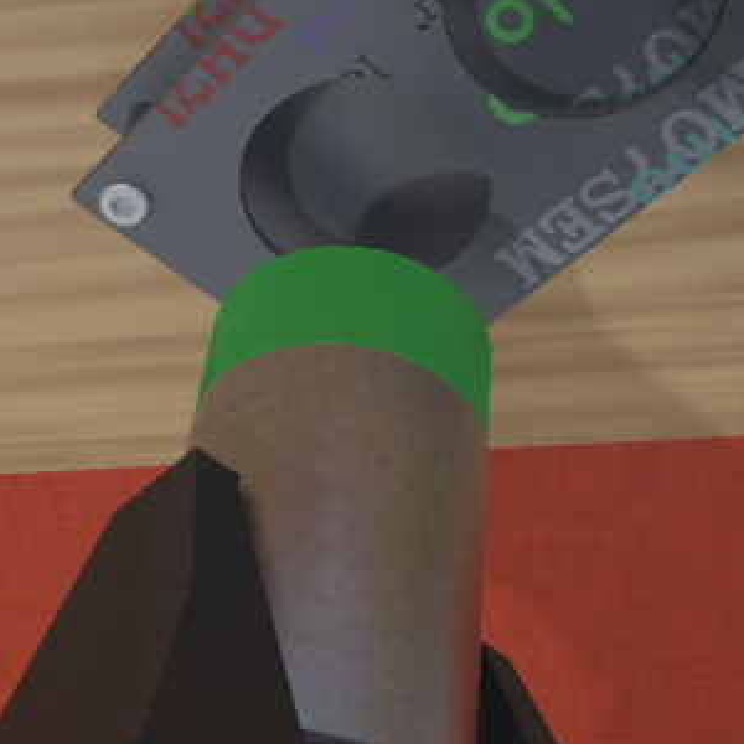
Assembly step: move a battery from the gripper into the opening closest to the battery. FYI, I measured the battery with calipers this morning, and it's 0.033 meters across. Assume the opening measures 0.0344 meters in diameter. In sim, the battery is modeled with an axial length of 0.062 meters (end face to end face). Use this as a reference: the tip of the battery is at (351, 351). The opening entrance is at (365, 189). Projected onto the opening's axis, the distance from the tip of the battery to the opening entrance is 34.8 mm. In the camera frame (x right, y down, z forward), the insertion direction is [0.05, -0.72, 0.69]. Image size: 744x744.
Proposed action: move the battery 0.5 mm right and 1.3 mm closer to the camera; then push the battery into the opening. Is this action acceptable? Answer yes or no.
No. That move goes the wrong way. Tilt the battery's tail end 3 degrees right and 3 degrees closer to the camera, pivoting on its tip. Move the battery 0.5 mm right and 1.3 mm farther from the camera. Then push it straight in.
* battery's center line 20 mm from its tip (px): (334, 480)
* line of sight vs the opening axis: 35 degrees
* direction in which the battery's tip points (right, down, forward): [0.10, -0.75, 0.65]
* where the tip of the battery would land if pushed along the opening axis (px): (361, 180)
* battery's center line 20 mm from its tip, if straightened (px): (344, 474)
